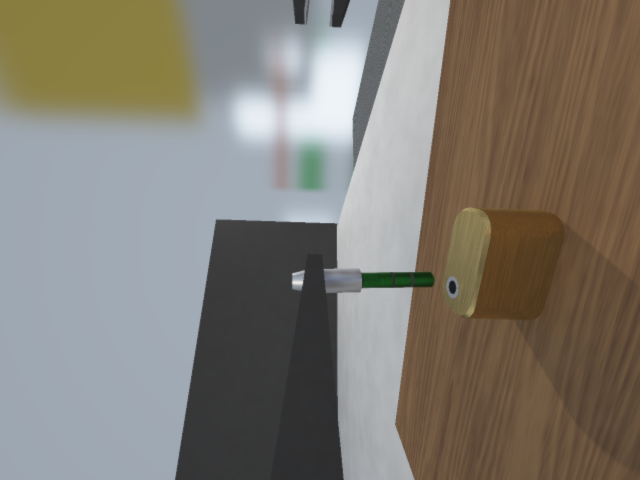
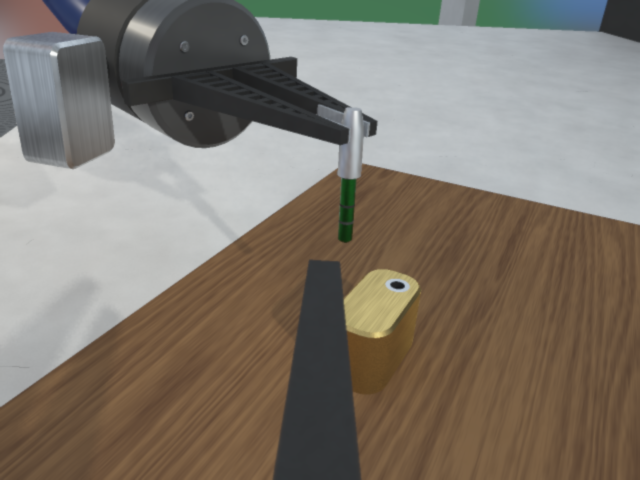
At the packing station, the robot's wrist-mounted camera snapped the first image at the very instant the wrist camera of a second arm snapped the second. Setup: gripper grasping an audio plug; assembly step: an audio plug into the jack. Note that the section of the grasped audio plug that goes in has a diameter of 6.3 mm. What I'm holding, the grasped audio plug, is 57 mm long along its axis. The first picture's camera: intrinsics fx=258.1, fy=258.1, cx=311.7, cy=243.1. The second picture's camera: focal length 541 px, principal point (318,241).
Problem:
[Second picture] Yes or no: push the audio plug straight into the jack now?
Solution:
No. Tilt the audio plug's back end 2 degrees toward the camera, pivoting on its leading end. Move the audio plug 25.3 mm right and 4.0 mm away from the camera. Then guide it straight in.
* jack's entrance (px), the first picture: (452,287)
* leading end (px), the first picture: (432,279)
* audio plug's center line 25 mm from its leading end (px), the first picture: (371,280)
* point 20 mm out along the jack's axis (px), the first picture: (412,286)
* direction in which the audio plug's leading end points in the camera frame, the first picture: [1.00, -0.01, 0.03]
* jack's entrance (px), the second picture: (397,285)
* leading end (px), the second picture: (344,240)
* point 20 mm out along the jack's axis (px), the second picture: (402,247)
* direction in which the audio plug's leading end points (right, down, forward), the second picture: [-0.04, 0.90, 0.44]
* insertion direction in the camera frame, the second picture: [-0.05, 0.87, 0.48]
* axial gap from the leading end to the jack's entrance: 22.3 mm
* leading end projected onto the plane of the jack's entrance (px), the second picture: (341,283)
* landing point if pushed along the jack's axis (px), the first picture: (486,281)
